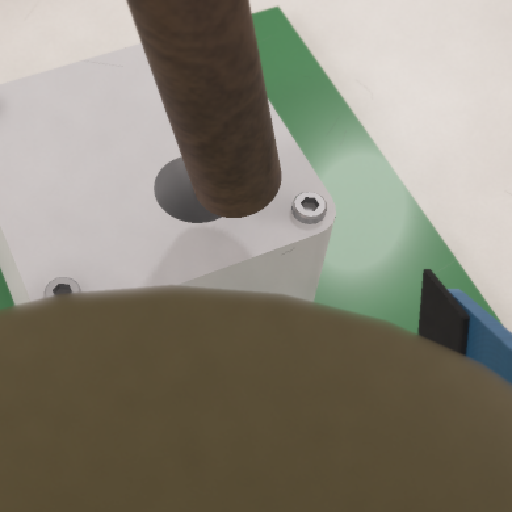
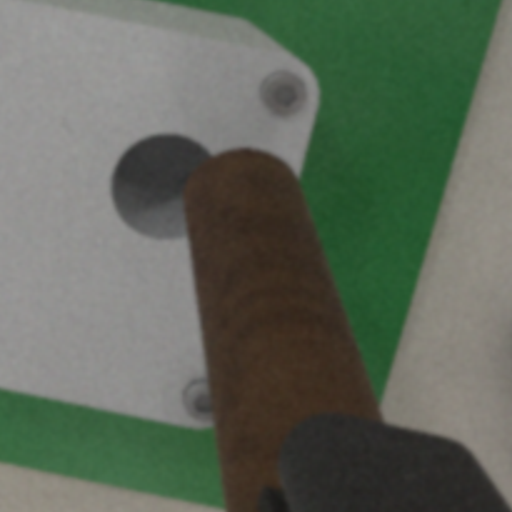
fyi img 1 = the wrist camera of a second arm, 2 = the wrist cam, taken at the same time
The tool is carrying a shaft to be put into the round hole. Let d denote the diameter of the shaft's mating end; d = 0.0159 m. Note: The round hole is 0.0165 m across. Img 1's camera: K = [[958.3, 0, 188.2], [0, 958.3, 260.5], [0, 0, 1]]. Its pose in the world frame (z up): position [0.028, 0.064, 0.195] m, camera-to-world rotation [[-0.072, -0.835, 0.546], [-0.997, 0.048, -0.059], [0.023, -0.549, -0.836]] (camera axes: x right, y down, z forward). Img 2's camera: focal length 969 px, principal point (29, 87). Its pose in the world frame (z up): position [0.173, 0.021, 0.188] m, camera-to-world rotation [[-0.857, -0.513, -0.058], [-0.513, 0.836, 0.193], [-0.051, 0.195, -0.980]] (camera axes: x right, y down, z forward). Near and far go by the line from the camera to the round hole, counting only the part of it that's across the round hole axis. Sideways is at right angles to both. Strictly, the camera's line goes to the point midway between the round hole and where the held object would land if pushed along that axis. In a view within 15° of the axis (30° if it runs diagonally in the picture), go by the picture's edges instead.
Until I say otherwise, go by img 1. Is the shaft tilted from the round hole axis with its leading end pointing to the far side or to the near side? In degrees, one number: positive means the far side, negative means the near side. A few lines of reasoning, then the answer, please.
Leading end at (237, 178)
30 mm back along its center line: (209, 77)
If it were straight, that would be at (249, 56)
The difference has a component of 19.2 px to the near side
At about 4.77 px/mm, that's 19.2 / 4.77 = 4.0 mm
Its back end leans asin(4.0 / 30) = 8° that way, so its leading end points to the far side
Answer: 8
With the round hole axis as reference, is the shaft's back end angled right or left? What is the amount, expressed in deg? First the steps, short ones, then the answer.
Leading end at (237, 178)
30 mm back along its center line: (209, 77)
If it were straight, that would be at (249, 56)
The difference has a component of 38.7 px left
At about 6.6 px/mm, that's 38.7 / 6.6 = 5.9 mm
Its back end leans asin(5.9 / 30) = 11° that way, so its leading end points right
Answer: 11° left
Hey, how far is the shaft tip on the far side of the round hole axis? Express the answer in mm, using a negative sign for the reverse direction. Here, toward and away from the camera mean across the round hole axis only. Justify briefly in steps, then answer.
Img 1: leading end at (237, 178), round hole at (196, 188)
Img 2: leading end at (241, 199), round hole at (166, 187)
Let g be the gap along the axis, d the offset away from img 1's camera, and s the offset to the right in img 1
s ≈ 7.3 mm
In img 1 it looks 2.0 mm out along the axis: 0.61 g + 0.79 d - 0.03 s = 2.0
In img 2 it looks 4.3 mm out along the axis: 0.31 g - 0.8 d - 0.52 s = 4.3
Solving: g = 11.1 mm, d = -5.8 mm
Answer: -5.8
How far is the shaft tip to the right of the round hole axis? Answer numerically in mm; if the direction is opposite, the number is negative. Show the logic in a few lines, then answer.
Leading end at (237, 178), round hole at (196, 188)
Gap along the axis ≈ 11.2 mm
Pushed straight in, it lands at (233, 215)
Its miss has a component of 38.5 px right
Scale that way ≈ 5.27 px/mm
Offset = 38.5 / 5.27 = 7.3 mm
Answer: 7.3
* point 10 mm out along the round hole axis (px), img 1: (198, 154)
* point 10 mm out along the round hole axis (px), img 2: (172, 208)
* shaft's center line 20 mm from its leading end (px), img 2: (263, 288)
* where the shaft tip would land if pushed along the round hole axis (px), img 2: (229, 175)
